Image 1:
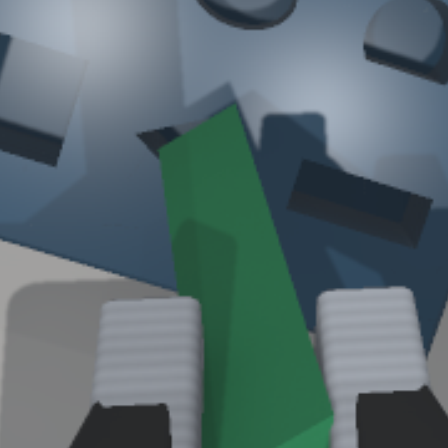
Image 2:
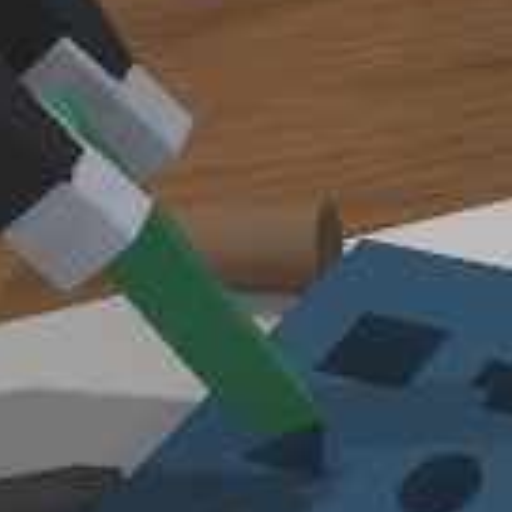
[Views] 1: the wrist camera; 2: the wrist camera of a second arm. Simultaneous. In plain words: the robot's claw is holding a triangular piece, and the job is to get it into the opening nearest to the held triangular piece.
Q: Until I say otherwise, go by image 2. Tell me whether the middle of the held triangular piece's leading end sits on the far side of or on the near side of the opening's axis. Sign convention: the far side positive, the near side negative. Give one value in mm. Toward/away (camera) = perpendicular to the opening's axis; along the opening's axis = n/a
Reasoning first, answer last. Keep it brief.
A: Image 2: tip at (293,413), opening at (294,450)
Image 1: tip at (210,144), opening at (191,151)
Let g be the gap along the axis, d the offset away from image 2's camera, and s the offset to the right in image 2
s ≈ 1.5 mm
In image 2 it looks 6.0 mm out along the axis: 0.8 g + 0.6 d = 6.0
In image 1 it looks 2.5 mm across the axis (right is positive): -0.74 d - 0.68 s = 2.5
Solving: g = 11.1 mm, d = -4.8 mm
Final answer: -4.8
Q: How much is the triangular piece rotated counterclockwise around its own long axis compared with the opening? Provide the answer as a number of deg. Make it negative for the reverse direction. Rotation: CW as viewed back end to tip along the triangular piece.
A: 20
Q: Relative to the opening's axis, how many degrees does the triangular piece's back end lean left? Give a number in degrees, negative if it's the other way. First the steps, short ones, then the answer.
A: Tip at (293,413)
30 mm back along its center line: (190,291)
If it were straight, that would be at (253,264)
The difference has a component of 68.1 px left
At about 6.33 px/mm, that's 68.1 / 6.33 = 10.8 mm
Its back end leans asin(10.8 / 30) = 21° that way, so its tip points right
Final answer: 21
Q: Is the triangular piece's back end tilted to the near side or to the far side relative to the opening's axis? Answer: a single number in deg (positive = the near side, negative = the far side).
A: 1
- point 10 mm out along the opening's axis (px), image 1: (187,163)
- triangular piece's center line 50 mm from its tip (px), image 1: (262,363)
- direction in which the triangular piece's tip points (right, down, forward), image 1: [-0.21, -0.42, 0.88]
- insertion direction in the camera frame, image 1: [-0.05, -0.11, 0.99]
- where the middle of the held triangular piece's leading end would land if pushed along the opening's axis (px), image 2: (307,464)
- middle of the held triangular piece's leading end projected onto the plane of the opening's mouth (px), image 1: (213,132)
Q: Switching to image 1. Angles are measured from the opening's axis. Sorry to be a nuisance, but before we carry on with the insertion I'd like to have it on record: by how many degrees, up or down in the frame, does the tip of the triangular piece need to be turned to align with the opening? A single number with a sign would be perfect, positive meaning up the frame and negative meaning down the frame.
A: -19°
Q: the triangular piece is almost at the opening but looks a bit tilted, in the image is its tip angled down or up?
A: its tip is angled up.
